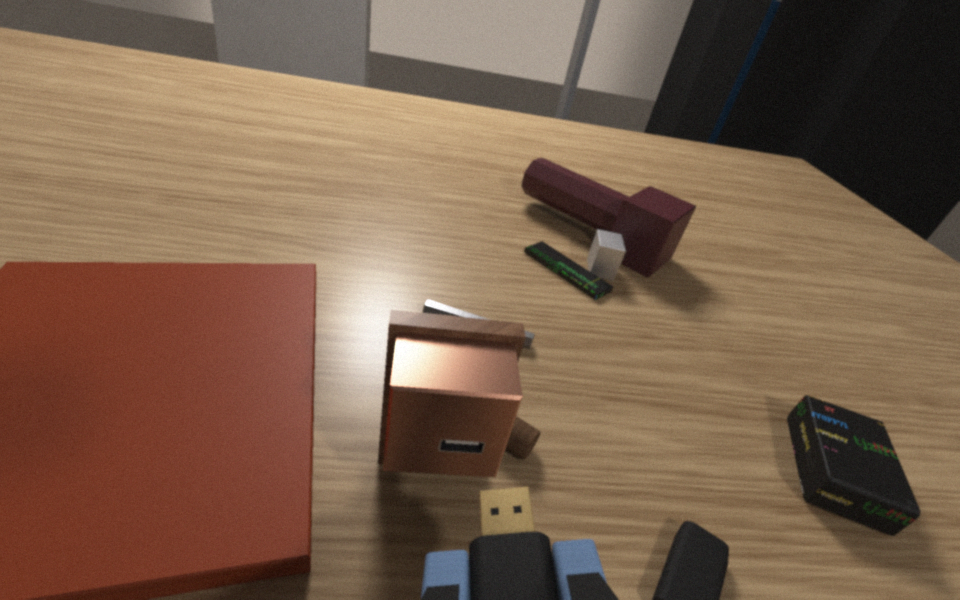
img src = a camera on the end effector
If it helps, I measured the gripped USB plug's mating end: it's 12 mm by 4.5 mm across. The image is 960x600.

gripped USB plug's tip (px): (504, 493)
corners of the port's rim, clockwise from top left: (441, 439), (484, 442), (481, 453), (439, 450)
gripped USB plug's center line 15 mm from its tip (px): (510, 556)
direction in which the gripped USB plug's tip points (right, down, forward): [-0.05, -0.61, 0.79]
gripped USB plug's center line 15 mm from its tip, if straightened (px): (510, 556)
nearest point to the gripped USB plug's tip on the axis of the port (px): (463, 518)
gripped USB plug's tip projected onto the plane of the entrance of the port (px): (497, 421)
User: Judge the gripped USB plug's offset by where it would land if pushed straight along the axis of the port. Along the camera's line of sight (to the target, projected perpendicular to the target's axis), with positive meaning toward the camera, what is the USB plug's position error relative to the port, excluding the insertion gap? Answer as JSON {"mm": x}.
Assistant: {"mm": 10.4}
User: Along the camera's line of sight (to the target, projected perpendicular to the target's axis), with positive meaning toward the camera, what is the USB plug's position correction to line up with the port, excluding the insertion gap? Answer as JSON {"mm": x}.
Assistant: {"mm": -10.4}
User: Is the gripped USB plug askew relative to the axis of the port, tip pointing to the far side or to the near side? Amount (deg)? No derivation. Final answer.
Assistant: 0.0°
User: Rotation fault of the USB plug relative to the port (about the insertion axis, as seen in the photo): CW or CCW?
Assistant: CCW
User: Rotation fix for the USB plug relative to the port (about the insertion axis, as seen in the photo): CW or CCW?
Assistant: CW
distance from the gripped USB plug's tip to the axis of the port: 14.9 mm
